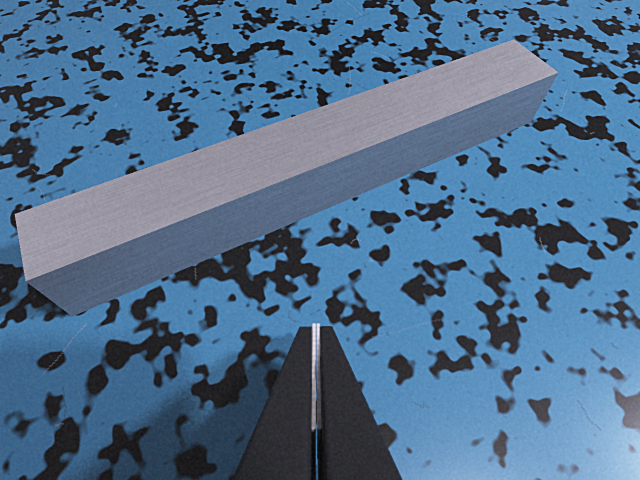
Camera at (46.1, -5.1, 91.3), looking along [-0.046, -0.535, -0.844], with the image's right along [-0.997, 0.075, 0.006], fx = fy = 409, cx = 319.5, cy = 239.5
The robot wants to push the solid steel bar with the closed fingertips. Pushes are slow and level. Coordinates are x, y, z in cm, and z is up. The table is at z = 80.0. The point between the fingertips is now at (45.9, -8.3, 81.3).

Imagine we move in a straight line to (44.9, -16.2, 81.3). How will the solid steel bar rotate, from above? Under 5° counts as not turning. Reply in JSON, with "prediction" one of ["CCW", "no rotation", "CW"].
{"prediction": "no rotation"}

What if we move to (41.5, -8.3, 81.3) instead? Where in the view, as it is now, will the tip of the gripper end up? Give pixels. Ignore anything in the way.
(491, 335)

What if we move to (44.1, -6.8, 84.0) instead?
(425, 376)
